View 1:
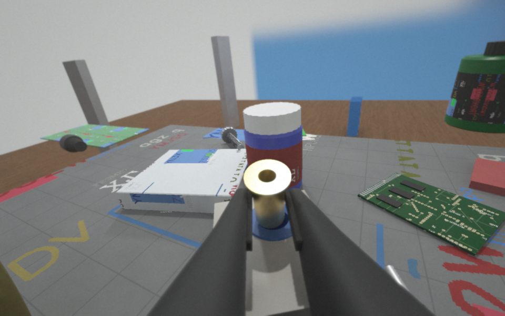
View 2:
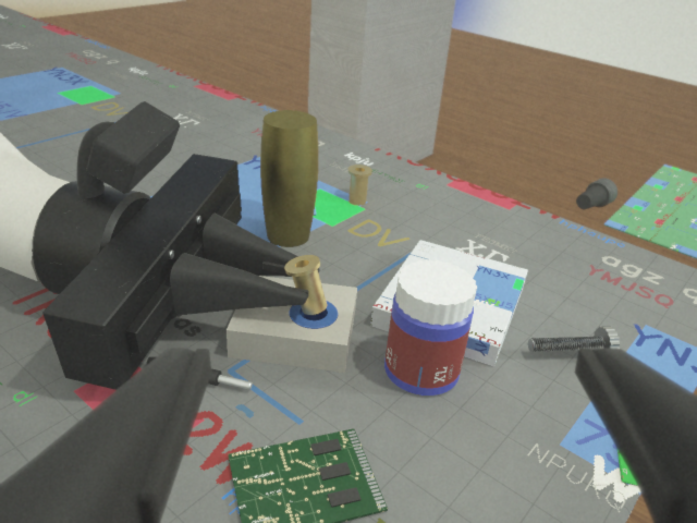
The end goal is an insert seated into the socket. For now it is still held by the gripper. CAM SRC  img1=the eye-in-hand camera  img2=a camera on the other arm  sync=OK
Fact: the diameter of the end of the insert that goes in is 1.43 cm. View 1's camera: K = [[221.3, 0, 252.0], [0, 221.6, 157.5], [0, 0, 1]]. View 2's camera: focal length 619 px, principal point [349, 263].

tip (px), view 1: [269, 215]
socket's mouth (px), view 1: [273, 218]
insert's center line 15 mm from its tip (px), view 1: [268, 196]
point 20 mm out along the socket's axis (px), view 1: [270, 184]
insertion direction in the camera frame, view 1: [0.09, 0.90, 0.43]
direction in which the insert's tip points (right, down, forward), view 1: [0.09, 0.74, 0.66]
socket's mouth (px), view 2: [313, 311]
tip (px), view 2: [314, 307]
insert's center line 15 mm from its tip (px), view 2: [308, 284]
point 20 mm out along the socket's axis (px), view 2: [315, 282]
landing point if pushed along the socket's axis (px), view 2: [314, 310]
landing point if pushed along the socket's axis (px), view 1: [270, 218]

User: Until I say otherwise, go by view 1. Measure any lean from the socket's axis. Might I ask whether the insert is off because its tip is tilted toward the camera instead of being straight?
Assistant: No

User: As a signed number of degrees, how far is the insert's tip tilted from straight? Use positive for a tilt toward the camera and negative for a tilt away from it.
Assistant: -17°

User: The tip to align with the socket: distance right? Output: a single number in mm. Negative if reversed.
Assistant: 1

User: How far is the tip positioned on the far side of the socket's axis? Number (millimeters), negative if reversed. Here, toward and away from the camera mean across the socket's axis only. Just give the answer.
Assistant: 0

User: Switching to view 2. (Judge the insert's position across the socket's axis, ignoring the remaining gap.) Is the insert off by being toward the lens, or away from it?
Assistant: Away from the lens, 1 mm.

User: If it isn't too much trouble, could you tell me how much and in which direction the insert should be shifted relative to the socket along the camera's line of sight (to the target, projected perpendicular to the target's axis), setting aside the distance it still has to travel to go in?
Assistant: 1 mm toward the camera
